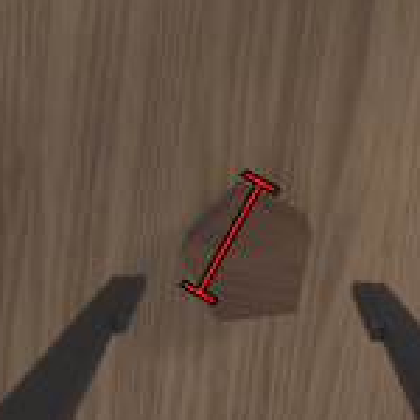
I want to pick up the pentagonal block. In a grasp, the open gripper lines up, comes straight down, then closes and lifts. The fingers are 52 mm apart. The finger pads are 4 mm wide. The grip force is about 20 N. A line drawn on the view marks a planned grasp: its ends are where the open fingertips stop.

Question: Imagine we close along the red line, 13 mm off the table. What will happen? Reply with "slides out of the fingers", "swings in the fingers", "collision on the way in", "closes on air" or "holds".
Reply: holds
